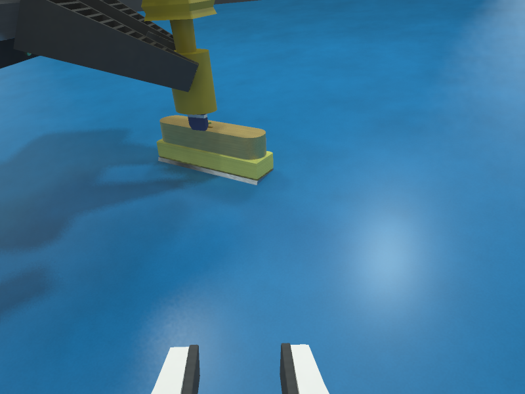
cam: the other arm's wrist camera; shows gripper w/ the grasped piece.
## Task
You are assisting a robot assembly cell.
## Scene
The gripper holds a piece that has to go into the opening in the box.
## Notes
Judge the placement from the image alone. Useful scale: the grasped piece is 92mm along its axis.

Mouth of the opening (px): (204,125)
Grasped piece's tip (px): (199,129)
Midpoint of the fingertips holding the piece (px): (197,73)
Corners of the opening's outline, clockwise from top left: (195,125), (198,123), (214,126), (210,127)
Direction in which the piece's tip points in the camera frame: [0.09, 0.87, 0.48]
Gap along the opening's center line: 0.0025 m
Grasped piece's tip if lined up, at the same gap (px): (204,121)
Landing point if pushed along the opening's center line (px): (200,133)
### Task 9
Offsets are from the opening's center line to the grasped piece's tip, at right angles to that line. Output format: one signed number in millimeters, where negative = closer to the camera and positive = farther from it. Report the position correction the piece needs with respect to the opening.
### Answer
14.8
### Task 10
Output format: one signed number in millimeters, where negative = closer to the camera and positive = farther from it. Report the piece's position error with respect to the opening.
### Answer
-14.8
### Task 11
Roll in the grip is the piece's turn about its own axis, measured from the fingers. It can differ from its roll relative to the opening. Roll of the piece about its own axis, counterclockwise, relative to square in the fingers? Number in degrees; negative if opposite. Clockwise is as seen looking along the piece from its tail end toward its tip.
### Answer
-28
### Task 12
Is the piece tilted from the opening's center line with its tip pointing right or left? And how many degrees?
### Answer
3° right
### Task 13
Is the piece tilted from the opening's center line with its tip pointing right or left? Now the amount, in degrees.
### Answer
3° right
